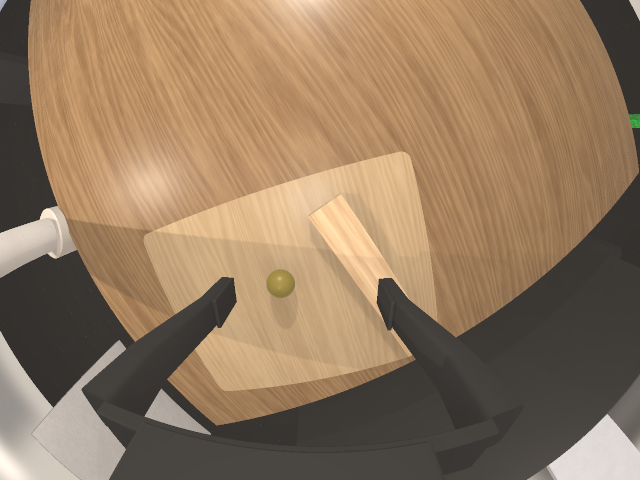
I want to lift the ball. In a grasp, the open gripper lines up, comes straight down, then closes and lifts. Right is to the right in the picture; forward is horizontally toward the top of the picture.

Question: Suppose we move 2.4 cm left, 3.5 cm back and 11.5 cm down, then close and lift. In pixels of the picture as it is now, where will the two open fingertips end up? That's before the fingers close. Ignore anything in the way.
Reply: [249, 273] and [332, 273]

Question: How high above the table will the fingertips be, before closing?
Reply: 1.4 cm

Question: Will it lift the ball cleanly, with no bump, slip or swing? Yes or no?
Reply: Yes
